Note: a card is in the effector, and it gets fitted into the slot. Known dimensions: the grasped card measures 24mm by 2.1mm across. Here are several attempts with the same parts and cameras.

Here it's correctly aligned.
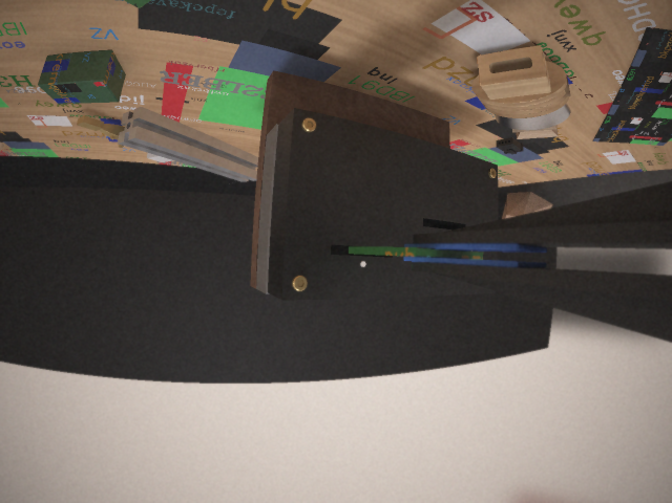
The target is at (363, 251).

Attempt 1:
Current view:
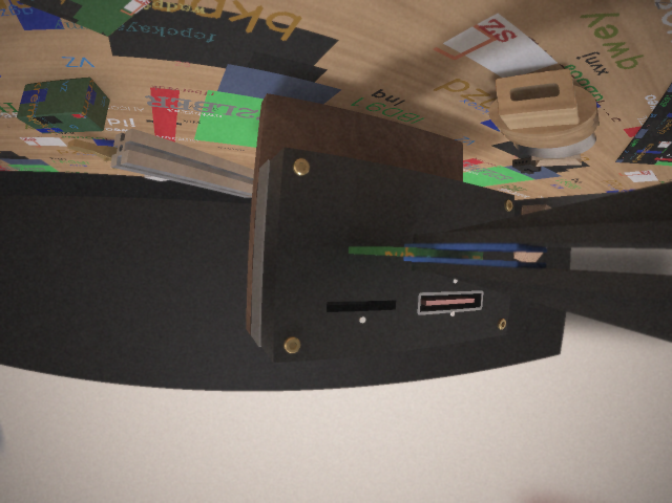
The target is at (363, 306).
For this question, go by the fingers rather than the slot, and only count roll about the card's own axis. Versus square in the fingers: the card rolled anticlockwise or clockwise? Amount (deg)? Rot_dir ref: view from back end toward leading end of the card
0°

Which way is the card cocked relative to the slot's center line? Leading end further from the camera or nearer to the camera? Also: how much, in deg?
nearer, 2°

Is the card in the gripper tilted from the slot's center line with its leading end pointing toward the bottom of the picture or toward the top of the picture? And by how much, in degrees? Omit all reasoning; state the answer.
down, 1°

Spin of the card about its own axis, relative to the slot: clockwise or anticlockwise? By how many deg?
0°

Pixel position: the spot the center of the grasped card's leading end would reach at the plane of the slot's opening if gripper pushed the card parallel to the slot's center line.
(380, 251)

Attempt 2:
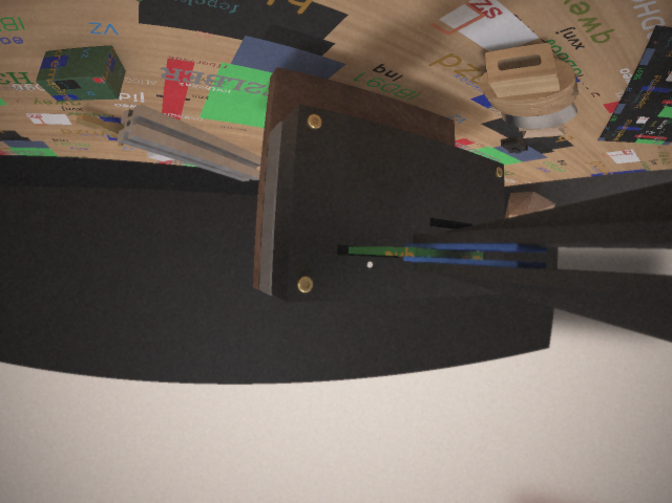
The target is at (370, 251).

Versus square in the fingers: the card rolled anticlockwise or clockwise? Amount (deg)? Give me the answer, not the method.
0°

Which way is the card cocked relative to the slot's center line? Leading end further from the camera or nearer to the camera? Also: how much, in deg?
0°

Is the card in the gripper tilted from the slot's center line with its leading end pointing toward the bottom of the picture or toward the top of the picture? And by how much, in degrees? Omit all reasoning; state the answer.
0°

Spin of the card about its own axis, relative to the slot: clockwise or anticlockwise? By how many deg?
0°

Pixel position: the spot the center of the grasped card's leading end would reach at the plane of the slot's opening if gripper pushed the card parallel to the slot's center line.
(369, 251)

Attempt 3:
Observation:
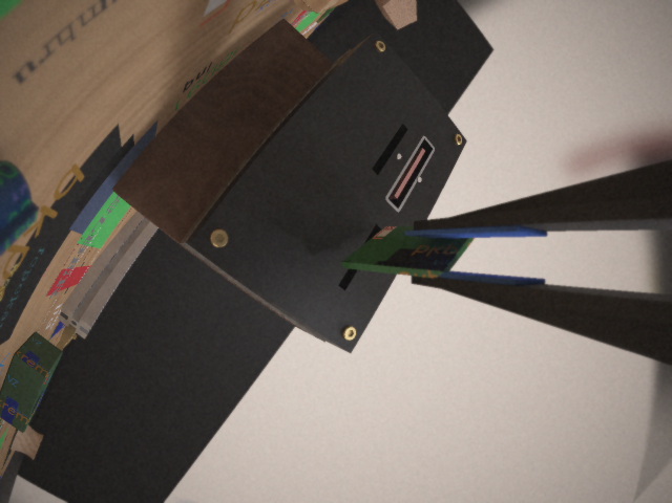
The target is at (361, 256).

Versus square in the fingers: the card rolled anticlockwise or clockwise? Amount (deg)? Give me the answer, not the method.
anticlockwise, 30°

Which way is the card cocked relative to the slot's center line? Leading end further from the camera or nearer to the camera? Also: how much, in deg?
nearer, 15°

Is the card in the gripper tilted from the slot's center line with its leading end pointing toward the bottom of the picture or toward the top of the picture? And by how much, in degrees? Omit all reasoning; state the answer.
up, 1°

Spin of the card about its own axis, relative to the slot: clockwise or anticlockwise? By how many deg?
clockwise, 26°

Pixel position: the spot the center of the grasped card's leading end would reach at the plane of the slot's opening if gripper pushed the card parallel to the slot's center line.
(352, 245)

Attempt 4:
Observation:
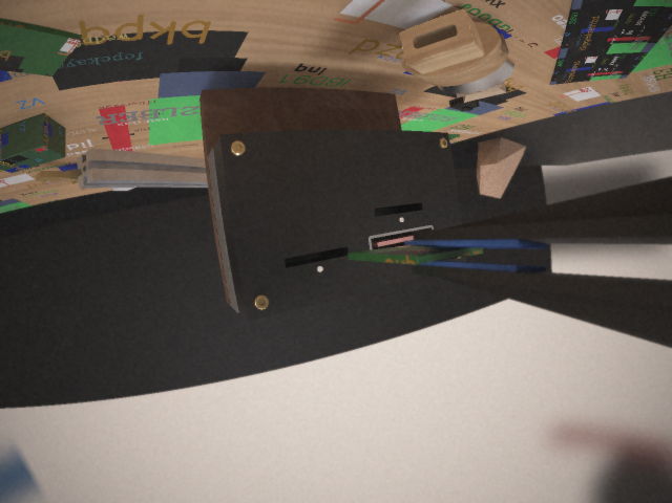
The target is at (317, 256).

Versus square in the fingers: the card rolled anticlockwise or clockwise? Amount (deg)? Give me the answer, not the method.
anticlockwise, 9°

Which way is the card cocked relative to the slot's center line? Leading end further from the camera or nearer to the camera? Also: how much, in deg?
0°

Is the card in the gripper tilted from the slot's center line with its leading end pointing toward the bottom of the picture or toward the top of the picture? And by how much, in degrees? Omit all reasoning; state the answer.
0°

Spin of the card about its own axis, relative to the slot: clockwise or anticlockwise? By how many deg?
clockwise, 4°

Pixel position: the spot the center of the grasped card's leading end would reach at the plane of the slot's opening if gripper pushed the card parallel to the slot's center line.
(348, 251)

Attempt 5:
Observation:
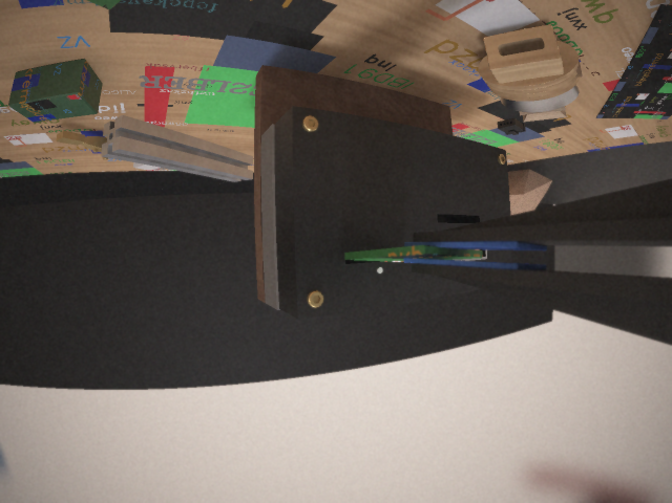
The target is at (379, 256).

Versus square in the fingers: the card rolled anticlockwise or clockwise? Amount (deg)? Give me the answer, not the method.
0°

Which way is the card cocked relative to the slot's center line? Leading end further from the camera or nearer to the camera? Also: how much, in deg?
nearer, 5°

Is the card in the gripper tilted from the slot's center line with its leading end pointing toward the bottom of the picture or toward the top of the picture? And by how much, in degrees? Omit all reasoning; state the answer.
down, 4°

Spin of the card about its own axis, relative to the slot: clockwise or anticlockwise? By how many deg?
clockwise, 5°

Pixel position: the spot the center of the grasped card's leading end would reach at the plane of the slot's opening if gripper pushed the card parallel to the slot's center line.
(373, 257)

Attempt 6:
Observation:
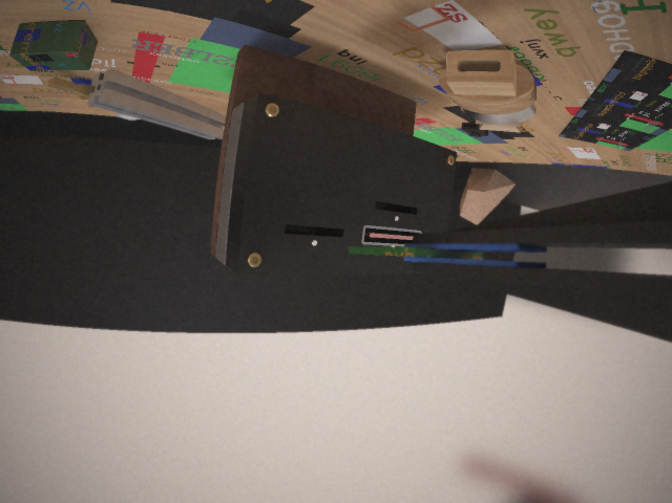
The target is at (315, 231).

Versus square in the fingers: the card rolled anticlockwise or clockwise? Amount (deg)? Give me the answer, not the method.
0°

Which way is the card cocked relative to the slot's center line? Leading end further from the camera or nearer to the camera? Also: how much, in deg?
further, 8°

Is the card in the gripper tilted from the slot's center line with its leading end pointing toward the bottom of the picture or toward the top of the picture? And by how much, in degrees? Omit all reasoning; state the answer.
down, 8°

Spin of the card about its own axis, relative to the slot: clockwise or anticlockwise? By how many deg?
0°

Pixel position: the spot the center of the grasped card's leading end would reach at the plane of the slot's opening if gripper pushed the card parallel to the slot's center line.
(334, 239)

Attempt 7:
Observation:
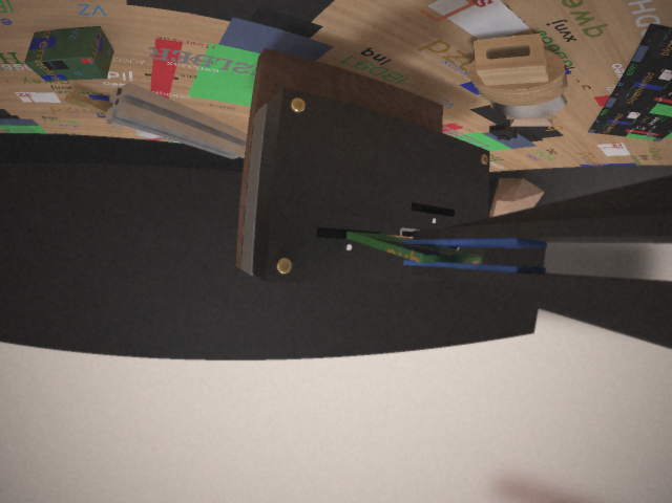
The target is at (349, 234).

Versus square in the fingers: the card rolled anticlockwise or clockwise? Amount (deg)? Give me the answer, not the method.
anticlockwise, 1°

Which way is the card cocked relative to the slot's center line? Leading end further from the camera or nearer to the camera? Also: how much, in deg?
nearer, 3°

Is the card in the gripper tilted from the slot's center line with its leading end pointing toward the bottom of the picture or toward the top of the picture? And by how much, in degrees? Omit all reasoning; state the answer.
up, 7°

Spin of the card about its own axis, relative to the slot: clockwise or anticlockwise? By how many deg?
0°

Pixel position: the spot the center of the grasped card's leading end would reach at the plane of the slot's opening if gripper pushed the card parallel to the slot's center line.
(356, 235)
